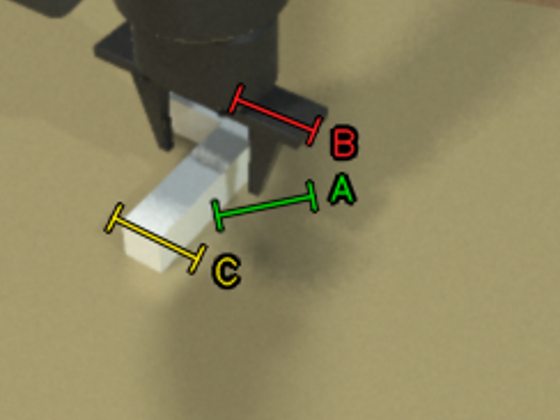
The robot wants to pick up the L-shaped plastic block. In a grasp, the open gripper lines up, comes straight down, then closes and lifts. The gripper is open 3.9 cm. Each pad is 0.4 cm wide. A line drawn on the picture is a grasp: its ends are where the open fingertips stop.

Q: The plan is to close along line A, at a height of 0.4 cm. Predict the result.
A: A finger hits the L-shaped plastic block on the way in.
